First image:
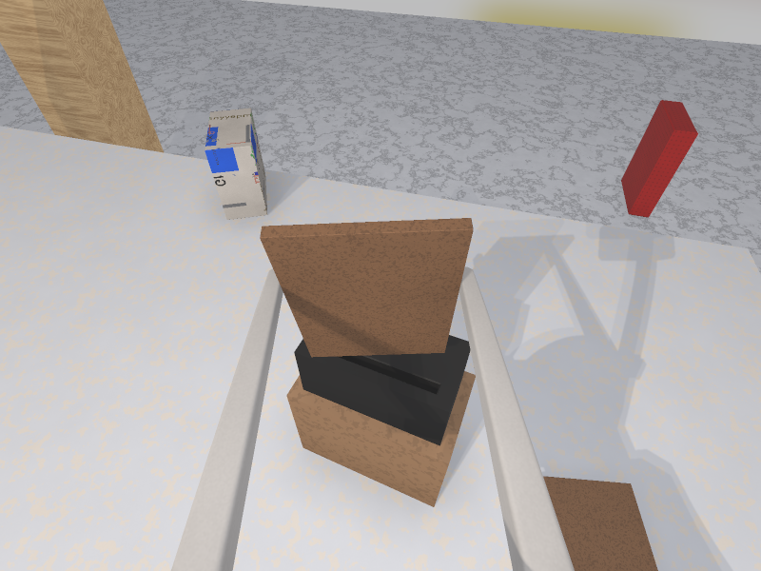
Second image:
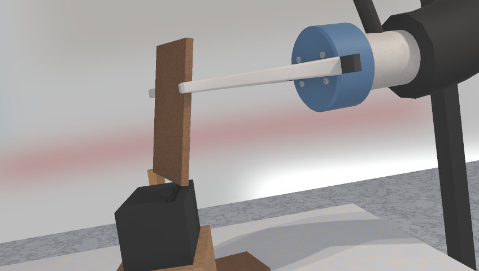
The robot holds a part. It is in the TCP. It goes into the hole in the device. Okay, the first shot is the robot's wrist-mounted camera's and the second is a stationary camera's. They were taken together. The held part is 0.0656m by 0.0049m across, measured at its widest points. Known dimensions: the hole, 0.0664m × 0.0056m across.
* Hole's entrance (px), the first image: [375, 365]
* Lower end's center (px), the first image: [377, 350]
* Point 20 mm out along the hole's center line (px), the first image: [375, 342]
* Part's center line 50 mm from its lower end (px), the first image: [372, 299]
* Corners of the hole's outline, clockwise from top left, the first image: [320, 339], [440, 384], [436, 393], [315, 347]
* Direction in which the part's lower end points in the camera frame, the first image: [0.04, 0.55, 0.84]
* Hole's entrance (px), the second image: [175, 191]
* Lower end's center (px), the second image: [169, 178]
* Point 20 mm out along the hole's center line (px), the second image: [170, 163]
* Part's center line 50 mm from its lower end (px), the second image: [171, 106]
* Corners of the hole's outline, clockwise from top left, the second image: [175, 183], [183, 182], [173, 201], [165, 202]
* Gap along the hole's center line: 9.7 mm
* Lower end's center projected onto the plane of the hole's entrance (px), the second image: [171, 192]
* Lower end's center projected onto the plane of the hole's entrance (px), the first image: [377, 361]
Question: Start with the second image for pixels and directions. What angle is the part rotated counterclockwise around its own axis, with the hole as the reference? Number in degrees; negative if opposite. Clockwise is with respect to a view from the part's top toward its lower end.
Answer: 24.1
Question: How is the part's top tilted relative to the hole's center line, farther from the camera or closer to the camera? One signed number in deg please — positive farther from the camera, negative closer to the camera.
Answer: 0.3
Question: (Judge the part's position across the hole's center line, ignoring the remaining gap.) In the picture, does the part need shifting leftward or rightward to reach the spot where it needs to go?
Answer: It needs shifting rightward.
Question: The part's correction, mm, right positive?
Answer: 2.5 mm
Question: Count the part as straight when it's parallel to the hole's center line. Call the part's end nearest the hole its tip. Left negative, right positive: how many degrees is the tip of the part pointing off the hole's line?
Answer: -10.5°
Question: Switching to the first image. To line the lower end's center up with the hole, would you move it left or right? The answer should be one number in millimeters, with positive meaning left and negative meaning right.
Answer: 0.9
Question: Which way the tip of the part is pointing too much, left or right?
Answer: It points too much to the right.
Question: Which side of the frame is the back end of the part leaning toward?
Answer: Left
